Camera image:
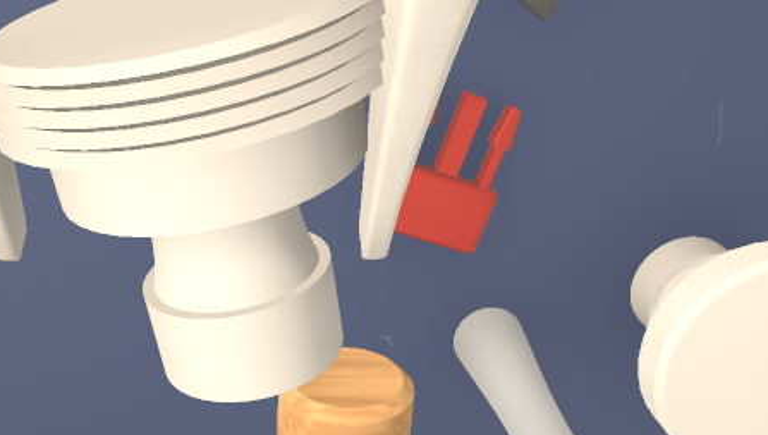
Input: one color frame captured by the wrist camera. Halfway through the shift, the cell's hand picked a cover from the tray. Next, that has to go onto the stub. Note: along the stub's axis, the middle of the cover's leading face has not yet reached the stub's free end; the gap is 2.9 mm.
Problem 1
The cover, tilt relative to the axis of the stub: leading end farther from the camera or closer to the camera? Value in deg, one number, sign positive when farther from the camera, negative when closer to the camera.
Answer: 2
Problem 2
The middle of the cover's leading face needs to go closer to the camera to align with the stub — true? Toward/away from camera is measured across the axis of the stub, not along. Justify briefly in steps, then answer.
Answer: Leading end at (253, 350), stub at (346, 376)
Gap along the axis ≈ 2.9 mm
Pushed straight on, it lands at (253, 364)
Its miss has a component of 8.7 px farther from the camera
Scale that way ≈ 3.16 px/mm
Offset = 8.7 / 3.16 = 2.8 mm
Final answer: Yes
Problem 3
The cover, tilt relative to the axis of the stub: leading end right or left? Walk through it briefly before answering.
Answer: Leading end at (253, 350)
50 mm back along its center line: (187, 47)
If it were straight, that would be at (252, 39)
The difference has a component of 65.0 px left
At about 7.19 px/mm, that's 65.0 / 7.19 = 9.0 mm
Its back end leans asin(9.0 / 50) = 10° that way, so its leading end points right
Final answer: Right
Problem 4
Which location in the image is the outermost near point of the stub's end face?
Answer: (348, 407)
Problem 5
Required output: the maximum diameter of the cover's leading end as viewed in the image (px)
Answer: 181 px
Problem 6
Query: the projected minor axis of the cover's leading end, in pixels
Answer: 94 px
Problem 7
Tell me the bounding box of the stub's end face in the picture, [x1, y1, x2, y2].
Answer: [290, 347, 403, 407]
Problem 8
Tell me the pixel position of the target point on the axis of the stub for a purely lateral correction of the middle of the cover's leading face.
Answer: (347, 361)
